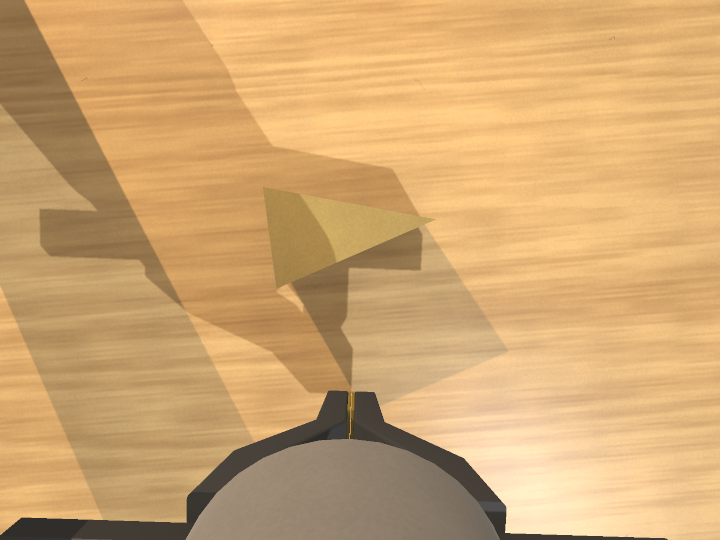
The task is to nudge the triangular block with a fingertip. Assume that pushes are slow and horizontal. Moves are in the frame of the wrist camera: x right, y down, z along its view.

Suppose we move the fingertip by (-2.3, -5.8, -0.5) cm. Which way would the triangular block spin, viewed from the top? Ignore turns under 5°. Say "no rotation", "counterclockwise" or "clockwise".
clockwise

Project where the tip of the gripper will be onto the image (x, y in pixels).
(284, 253)

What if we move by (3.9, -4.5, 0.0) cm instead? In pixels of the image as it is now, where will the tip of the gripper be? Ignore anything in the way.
(459, 291)

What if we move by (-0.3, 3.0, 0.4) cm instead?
(342, 493)
